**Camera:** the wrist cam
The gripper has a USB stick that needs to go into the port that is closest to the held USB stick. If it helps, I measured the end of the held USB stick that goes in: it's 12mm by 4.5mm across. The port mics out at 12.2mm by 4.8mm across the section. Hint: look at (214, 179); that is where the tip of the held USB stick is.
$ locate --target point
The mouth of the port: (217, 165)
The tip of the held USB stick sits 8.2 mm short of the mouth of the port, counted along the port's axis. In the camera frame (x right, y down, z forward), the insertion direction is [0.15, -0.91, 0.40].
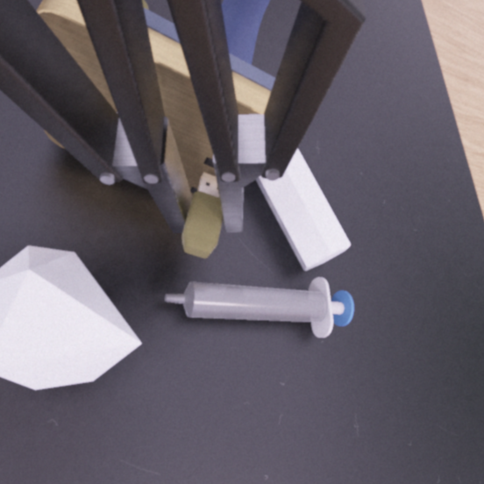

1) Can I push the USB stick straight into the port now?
No. Roll the USB stick 2° clockwise, as seen from its rear end. Then slide it straight in.
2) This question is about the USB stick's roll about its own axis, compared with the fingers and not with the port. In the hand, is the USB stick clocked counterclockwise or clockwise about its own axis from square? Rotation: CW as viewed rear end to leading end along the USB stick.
clockwise
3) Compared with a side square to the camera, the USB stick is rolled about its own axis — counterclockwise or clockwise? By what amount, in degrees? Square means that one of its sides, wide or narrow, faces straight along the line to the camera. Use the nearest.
8° clockwise
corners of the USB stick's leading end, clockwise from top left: (203, 171), (227, 181), (225, 186), (200, 177)
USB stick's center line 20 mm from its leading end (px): (205, 214)
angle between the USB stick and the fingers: 86°
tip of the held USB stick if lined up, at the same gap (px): (214, 179)
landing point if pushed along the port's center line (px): (217, 165)
